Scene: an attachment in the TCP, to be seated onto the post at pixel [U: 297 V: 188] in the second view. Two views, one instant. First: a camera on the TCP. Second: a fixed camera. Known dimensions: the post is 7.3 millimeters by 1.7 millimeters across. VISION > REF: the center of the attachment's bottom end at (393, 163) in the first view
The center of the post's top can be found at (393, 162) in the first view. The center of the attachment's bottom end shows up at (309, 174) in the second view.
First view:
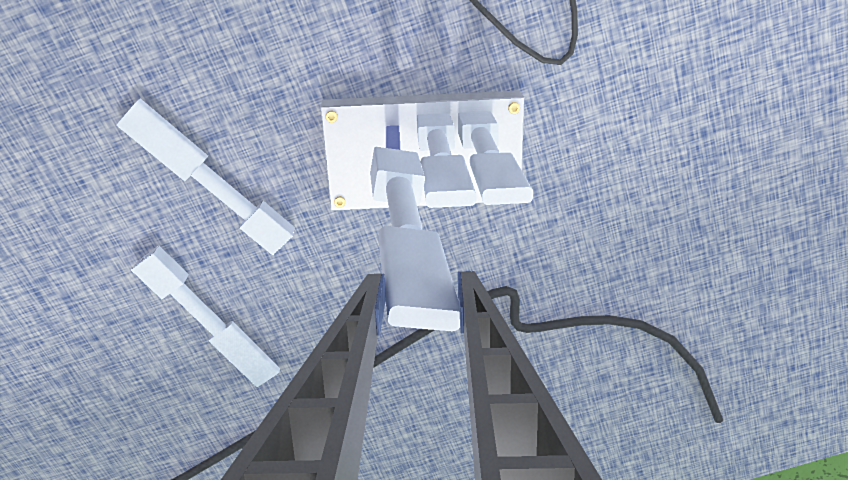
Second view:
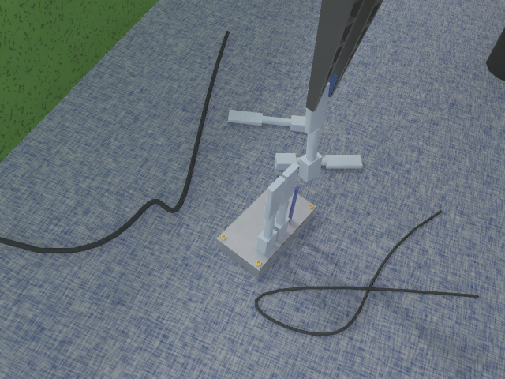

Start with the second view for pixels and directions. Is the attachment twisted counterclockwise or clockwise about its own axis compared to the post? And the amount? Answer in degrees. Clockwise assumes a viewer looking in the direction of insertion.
13° clockwise
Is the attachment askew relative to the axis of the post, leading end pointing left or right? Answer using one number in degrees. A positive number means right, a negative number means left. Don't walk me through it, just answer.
5
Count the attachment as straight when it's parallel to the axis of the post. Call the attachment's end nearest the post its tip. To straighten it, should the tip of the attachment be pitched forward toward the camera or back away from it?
The tip should be pitched forward toward the camera.
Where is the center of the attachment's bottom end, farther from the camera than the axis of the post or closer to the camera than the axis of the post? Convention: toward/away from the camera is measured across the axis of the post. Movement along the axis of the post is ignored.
closer
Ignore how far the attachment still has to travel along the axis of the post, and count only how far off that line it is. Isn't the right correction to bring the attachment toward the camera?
No
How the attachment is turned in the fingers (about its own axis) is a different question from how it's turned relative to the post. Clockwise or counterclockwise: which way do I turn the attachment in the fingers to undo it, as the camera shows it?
counterclockwise
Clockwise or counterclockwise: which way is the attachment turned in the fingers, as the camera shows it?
clockwise
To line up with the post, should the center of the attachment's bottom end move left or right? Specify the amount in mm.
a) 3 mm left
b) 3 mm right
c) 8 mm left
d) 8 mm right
c
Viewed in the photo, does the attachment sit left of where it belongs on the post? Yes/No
No
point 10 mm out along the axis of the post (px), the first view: (393, 169)
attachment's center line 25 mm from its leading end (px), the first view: (399, 188)
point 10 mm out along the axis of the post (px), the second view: (298, 182)
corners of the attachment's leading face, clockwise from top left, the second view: (297, 175), (311, 165), (320, 173), (306, 182)
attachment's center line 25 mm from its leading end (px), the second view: (311, 157)
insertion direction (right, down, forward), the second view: [-0.07, 0.61, 0.79]
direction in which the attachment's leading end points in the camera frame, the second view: [0.02, 0.60, 0.80]
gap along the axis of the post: 31 mm
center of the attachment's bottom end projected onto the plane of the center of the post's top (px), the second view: (304, 193)
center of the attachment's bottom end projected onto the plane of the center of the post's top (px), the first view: (393, 141)
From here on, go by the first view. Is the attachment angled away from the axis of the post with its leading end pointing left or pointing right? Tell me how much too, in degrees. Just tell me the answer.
4° left
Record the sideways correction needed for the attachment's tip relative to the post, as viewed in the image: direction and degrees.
Right, 4°
